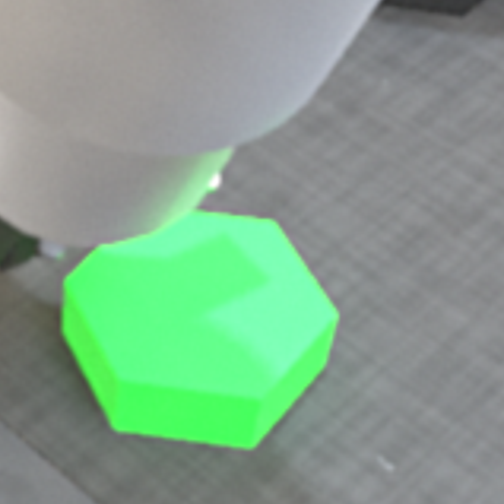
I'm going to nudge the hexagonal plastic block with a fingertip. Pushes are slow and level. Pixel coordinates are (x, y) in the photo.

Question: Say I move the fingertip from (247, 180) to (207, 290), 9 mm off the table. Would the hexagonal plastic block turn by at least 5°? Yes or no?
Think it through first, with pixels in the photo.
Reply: In the photo, it goes mostly down.
The center of mass is at (195, 323).
The push's line passes through the center of mass.
Pushing down, through the center of mass, slides it with almost no turn.
Answer: No
